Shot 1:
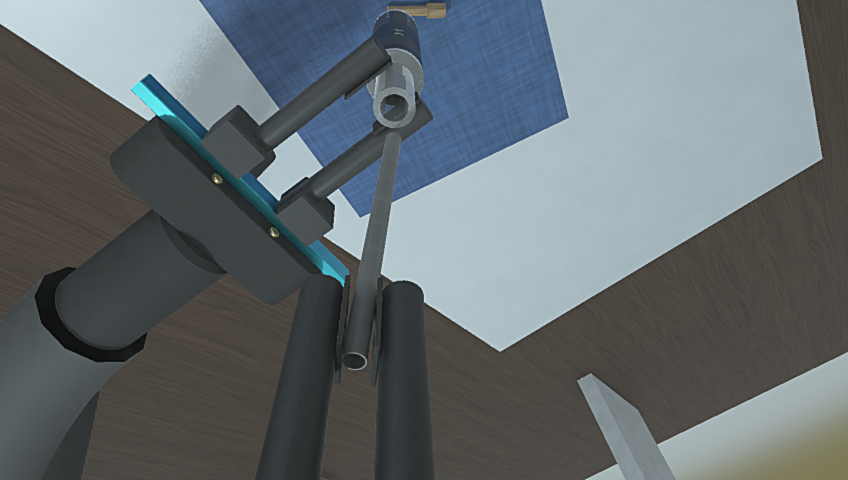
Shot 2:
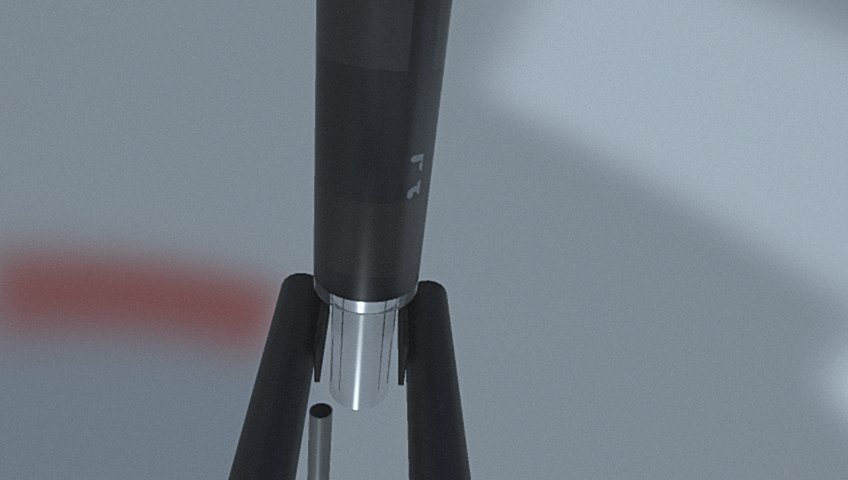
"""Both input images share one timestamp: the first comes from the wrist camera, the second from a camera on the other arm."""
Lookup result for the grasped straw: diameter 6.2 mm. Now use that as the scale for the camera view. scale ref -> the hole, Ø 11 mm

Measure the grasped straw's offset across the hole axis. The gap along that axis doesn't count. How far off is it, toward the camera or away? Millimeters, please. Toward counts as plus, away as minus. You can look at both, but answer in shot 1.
-12.3 mm
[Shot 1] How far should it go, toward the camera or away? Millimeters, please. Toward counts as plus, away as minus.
+12.3 mm
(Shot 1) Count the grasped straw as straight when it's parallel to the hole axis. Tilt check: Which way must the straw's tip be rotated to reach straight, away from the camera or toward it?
The tip must be rotated 4° away from the camera.
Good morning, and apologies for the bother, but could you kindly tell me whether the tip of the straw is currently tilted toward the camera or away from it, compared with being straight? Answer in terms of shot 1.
Toward
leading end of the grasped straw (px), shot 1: (393, 139)
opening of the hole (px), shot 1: (394, 108)
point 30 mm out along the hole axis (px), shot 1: (393, 139)
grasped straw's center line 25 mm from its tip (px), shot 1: (387, 171)
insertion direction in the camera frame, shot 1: [-0.04, -0.55, 0.83]
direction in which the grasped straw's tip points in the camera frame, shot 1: [0.04, -0.60, 0.80]
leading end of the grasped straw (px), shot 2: (320, 410)
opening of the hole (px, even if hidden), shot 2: (359, 387)
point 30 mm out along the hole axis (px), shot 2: (354, 460)
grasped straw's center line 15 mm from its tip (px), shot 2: (319, 453)
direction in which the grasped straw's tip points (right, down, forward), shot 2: [0.11, -0.91, -0.39]
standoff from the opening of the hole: 1.3 mm
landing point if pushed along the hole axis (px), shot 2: (321, 407)
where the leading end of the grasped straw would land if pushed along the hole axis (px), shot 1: (393, 138)
